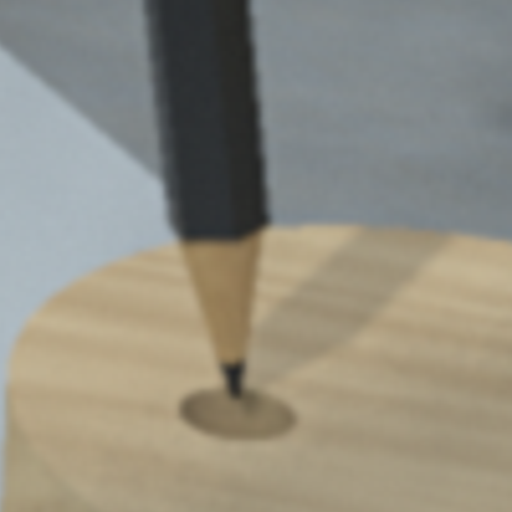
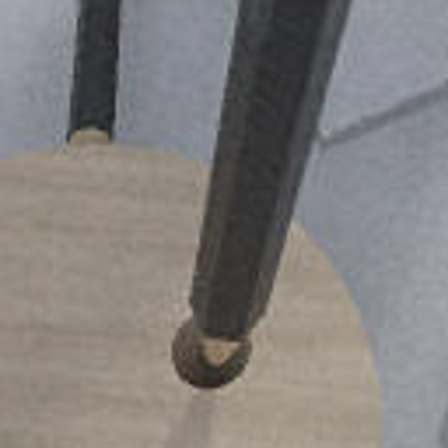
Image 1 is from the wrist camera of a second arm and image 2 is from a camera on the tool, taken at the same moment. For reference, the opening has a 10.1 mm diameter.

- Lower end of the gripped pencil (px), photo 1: (235, 397)
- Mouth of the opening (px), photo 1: (237, 413)
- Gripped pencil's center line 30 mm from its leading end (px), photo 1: (203, 65)
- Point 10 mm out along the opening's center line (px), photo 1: (248, 306)
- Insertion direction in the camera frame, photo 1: [-0.06, 0.85, 0.52]
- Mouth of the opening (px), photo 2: (211, 349)
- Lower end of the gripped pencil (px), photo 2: (213, 368)
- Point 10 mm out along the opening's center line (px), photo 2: (204, 314)
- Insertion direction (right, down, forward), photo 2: [-0.01, 0.67, 0.75]
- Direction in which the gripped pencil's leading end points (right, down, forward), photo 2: [-0.18, 0.68, 0.71]
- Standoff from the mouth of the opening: 0.2 mm
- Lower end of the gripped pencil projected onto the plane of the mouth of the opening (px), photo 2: (213, 369)
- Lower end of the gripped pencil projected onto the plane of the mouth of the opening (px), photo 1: (235, 400)
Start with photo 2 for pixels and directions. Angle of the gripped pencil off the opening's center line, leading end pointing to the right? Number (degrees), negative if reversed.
-10.0
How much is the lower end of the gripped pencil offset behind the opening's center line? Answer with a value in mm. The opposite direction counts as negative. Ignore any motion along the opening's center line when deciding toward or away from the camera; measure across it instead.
-2.6
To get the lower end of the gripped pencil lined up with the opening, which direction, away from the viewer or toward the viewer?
Away
